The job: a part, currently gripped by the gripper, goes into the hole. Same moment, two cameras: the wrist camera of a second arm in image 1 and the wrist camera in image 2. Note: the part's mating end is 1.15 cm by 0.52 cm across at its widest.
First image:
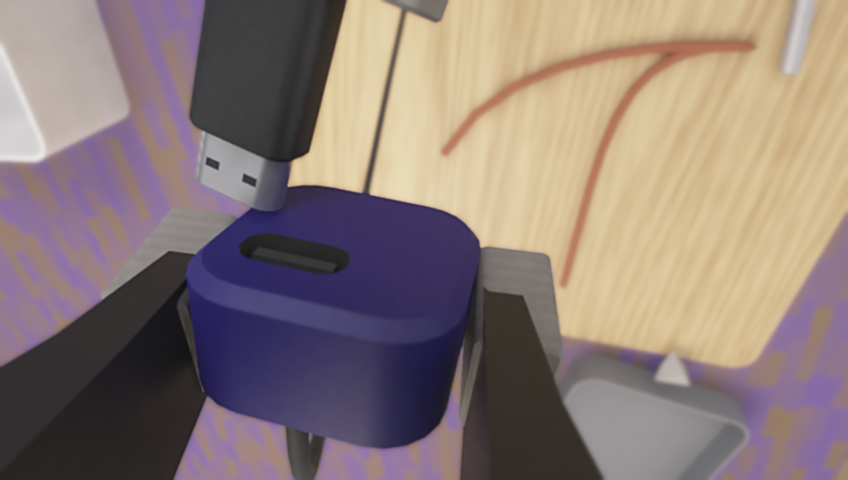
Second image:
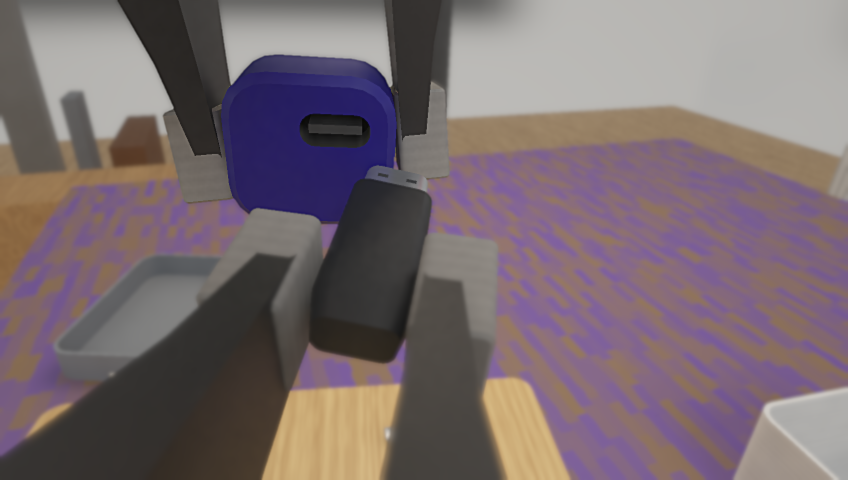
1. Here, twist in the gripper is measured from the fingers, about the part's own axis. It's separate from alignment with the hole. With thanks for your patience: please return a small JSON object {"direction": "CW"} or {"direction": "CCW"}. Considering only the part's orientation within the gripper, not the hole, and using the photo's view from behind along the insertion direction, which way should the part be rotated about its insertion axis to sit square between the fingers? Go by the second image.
{"direction": "CCW"}
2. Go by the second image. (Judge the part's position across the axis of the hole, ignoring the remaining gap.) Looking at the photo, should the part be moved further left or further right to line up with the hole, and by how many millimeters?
Further left, 10.7 mm
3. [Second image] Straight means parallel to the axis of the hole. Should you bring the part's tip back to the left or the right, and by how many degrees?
The left, 11°
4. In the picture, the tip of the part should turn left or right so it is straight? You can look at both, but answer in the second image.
left
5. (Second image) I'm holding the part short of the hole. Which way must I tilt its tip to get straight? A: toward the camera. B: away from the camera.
B
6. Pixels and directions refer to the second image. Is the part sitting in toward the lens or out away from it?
out
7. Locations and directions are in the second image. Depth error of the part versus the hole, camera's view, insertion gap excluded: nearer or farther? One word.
farther
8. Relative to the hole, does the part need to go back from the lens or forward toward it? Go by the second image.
Forward toward the lens, 9.4 mm.
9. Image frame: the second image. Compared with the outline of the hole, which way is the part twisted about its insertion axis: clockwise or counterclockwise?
It's twisted clockwise.
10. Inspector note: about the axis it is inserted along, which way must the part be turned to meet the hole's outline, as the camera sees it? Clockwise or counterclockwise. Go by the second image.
counterclockwise
